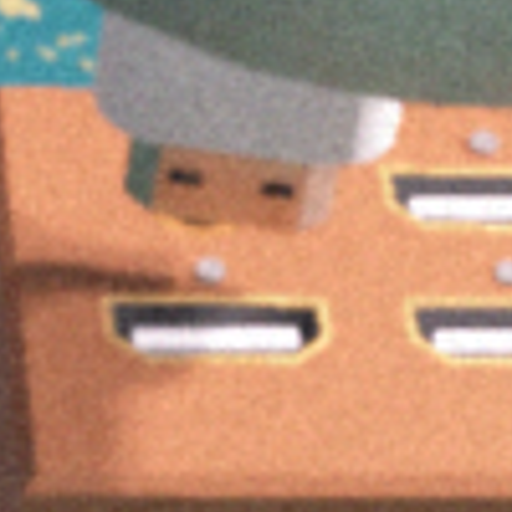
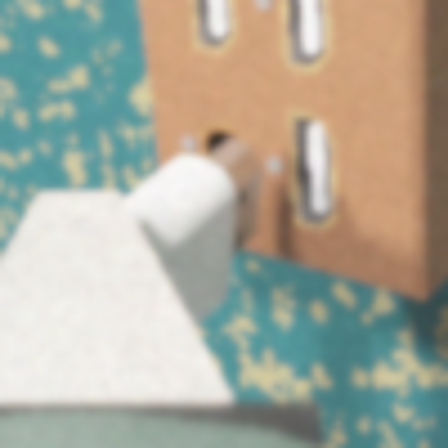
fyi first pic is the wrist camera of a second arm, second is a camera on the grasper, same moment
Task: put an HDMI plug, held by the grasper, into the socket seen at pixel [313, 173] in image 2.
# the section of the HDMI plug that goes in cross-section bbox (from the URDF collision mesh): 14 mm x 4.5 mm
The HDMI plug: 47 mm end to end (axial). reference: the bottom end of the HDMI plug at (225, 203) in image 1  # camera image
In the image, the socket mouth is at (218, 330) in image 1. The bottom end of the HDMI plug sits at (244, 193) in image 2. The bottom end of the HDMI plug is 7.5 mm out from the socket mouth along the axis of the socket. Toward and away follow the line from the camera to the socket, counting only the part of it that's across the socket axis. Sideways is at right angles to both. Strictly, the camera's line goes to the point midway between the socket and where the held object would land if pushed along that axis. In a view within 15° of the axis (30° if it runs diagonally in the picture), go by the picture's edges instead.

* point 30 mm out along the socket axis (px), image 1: (280, 7)
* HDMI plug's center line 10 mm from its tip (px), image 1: (244, 98)
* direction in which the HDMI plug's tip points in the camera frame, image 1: [-0.07, 0.61, 0.79]
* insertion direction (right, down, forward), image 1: [-0.08, 0.62, 0.78]
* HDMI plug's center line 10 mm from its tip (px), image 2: (196, 235)
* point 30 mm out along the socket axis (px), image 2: (163, 300)
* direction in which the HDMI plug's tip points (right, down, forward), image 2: [0.61, -0.53, 0.59]
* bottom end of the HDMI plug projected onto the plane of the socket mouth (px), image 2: (280, 165)
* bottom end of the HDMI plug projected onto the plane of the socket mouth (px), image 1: (211, 279)
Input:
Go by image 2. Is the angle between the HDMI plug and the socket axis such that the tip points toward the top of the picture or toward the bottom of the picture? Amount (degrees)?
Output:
1° up
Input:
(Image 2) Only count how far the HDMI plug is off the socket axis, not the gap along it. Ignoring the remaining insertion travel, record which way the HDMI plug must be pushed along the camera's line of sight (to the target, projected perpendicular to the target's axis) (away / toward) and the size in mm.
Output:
Toward, 3.3 mm
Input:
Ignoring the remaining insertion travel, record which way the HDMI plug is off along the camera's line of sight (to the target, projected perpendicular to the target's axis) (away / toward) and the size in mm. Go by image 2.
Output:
Away, 3.3 mm
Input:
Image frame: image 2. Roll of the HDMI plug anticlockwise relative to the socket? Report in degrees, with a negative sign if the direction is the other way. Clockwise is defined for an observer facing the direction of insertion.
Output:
-10
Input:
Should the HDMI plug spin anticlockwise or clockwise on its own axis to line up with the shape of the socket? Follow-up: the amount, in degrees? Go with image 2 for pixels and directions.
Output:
10° anticlockwise
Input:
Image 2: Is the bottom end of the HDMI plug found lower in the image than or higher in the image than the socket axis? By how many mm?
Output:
3.3 mm higher
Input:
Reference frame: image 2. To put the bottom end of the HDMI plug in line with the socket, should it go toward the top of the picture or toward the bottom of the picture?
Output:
down
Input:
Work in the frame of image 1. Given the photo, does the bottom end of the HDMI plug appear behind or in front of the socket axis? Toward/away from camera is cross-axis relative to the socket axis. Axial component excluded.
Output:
behind
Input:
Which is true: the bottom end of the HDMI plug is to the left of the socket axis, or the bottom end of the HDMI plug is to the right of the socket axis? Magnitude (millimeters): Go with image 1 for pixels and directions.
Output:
1.1 mm left
